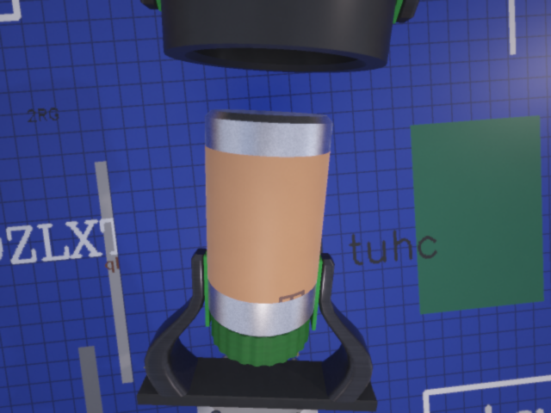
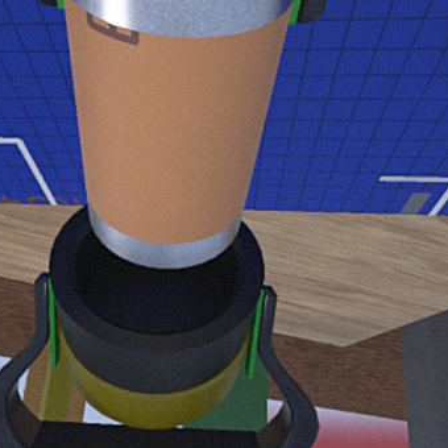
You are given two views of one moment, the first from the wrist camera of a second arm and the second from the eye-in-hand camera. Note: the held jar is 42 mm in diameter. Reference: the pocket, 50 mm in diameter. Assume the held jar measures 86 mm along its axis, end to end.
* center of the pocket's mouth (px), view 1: (275, 62)
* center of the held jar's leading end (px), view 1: (269, 112)
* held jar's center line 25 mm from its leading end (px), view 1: (266, 185)
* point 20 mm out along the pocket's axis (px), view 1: (273, 129)
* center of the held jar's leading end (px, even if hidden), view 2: (165, 214)
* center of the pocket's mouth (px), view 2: (157, 259)
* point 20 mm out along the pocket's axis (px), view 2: (160, 210)
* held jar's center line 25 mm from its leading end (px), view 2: (169, 139)
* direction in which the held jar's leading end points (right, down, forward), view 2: [-0.05, 0.55, 0.83]
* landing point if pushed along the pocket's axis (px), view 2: (163, 250)
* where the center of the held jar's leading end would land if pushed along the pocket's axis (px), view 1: (271, 63)
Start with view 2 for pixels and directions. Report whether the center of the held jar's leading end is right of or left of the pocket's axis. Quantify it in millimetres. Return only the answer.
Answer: 1.5 mm right
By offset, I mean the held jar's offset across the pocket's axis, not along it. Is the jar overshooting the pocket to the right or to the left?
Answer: right
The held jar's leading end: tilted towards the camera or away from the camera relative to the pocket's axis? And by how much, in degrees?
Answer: 0°
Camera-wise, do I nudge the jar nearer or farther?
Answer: nearer
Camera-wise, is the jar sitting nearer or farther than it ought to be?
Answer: farther
